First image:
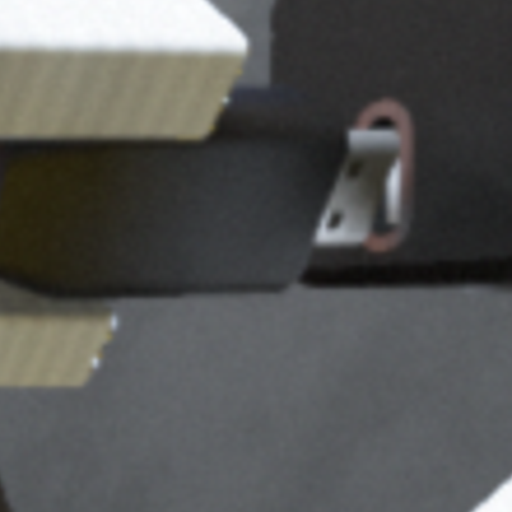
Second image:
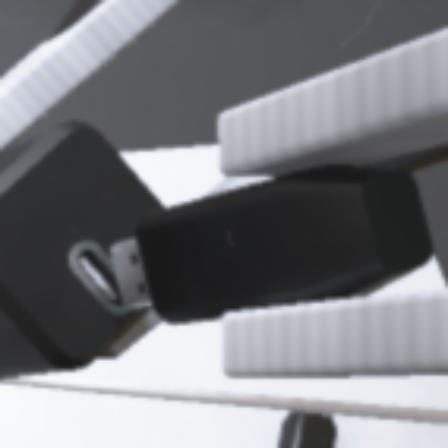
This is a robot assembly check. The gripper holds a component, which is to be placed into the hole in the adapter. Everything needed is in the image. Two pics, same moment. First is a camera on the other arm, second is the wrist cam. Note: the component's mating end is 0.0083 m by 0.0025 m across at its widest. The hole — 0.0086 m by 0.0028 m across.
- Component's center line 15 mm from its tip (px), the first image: (179,192)

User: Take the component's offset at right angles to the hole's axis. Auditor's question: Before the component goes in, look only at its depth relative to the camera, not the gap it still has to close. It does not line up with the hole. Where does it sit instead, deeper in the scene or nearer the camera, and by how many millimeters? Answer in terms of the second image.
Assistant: Deeper in the scene, 1 mm

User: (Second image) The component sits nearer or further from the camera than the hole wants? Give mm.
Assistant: Further, 1 mm.
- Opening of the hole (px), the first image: (382,176)
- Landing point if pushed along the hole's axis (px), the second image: (113,278)
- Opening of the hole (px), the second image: (103,277)

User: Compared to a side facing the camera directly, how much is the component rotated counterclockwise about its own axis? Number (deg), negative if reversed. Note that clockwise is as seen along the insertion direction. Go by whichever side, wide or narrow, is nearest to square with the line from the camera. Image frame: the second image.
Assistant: 2
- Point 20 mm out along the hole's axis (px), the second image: (251,242)
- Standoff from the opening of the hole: 2 mm
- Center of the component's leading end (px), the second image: (124,275)

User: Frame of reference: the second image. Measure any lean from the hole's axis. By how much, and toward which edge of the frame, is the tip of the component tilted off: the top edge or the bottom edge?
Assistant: 2° toward the top edge

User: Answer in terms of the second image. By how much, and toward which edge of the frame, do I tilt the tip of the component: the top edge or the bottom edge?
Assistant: 2° toward the bottom edge
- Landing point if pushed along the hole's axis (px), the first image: (394,188)

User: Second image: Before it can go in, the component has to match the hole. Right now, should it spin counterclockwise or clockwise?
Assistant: counterclockwise
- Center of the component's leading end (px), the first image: (372,188)
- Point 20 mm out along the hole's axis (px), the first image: (124,171)
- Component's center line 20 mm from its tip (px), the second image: (285,243)

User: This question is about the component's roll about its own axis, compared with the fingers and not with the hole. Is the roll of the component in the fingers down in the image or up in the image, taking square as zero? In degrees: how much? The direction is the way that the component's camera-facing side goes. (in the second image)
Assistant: 13° down

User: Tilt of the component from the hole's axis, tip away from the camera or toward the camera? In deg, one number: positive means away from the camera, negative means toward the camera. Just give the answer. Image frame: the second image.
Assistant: -1

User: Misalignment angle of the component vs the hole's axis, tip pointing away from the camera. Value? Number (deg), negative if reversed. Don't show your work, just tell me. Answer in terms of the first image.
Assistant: 1

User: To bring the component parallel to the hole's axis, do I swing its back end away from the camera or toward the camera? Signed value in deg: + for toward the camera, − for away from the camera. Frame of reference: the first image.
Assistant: -1
